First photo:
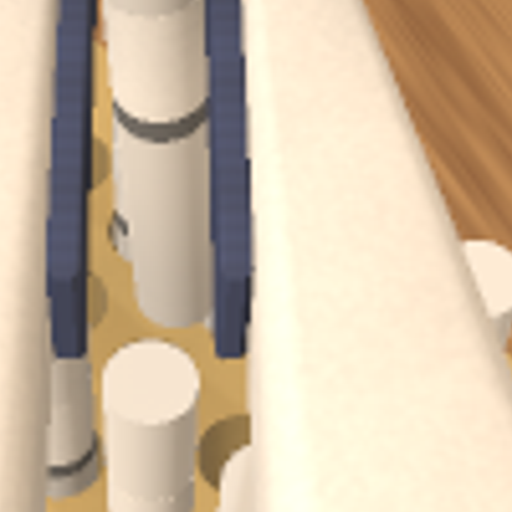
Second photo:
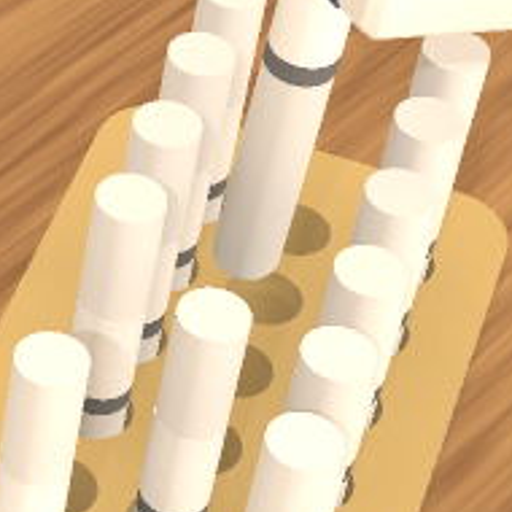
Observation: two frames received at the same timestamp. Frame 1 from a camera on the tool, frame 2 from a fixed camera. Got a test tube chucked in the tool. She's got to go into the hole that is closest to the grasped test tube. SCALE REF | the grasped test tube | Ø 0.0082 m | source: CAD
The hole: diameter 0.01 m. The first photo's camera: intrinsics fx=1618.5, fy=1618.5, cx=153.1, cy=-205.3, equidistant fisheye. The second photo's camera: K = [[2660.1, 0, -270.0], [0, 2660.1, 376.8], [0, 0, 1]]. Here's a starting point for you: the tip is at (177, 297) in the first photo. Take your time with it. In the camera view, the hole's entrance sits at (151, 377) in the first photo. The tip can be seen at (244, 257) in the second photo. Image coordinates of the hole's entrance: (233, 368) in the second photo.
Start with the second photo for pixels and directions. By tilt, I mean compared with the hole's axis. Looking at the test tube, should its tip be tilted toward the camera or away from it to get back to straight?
toward

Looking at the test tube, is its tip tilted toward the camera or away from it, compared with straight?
away

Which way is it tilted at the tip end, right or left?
left

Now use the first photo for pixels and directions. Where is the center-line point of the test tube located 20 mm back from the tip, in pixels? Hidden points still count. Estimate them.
(168, 185)

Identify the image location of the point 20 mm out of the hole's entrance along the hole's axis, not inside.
(150, 282)

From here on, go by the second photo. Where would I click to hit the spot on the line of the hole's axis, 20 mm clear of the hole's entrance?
(260, 253)

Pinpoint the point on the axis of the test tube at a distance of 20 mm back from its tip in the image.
(278, 139)

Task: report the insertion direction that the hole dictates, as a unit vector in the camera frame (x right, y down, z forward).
[-0.02, 0.68, 0.73]

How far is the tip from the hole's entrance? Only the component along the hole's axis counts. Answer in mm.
16.9 mm

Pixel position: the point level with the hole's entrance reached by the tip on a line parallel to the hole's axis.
(222, 354)

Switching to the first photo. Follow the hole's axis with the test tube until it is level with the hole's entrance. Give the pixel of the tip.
(175, 376)
